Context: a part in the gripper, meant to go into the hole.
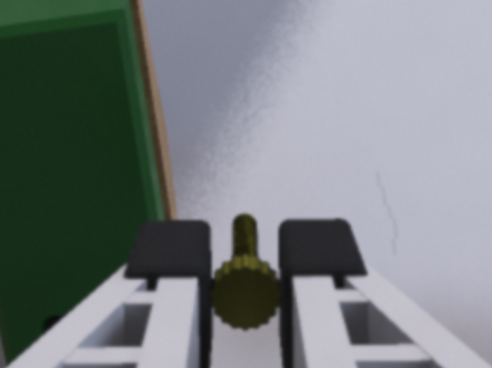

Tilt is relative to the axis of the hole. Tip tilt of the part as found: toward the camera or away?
As found, the tip is tilted 3° away from the camera.

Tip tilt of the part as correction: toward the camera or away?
As correction, the tip should be tilted 3° toward the camera.

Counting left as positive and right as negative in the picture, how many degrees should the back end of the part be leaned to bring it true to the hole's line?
-5°

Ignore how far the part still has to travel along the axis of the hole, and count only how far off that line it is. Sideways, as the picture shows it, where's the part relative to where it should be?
Too far right

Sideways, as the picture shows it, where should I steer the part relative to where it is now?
Further left

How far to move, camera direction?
18 mm away from the camera.

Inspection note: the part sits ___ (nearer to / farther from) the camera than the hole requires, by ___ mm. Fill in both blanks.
Nearer to, 18 mm
